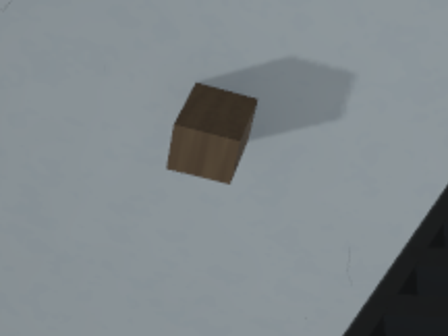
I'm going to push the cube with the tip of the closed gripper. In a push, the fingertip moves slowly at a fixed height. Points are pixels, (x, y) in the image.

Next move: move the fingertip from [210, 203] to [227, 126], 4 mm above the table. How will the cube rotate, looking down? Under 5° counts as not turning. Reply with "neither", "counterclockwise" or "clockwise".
counterclockwise

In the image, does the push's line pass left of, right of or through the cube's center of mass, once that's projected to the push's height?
Right of it

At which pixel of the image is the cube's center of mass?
[212, 133]
